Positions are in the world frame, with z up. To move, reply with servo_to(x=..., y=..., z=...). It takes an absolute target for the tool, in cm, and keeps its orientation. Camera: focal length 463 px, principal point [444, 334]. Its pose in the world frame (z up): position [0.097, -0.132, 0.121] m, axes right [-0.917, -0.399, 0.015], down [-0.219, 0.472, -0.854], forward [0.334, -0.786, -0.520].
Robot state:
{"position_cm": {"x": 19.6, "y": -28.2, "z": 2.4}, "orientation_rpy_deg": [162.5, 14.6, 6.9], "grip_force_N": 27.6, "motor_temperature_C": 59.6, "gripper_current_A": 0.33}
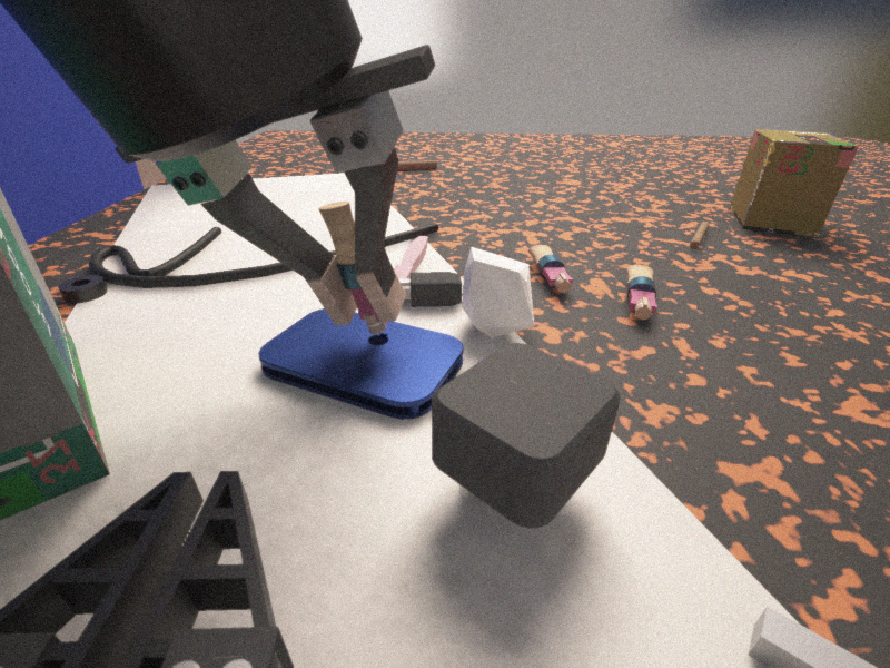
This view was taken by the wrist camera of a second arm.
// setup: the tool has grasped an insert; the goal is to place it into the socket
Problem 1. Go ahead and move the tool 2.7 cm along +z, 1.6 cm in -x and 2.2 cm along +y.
servo_to(x=18.0, y=-26.0, z=5.1)
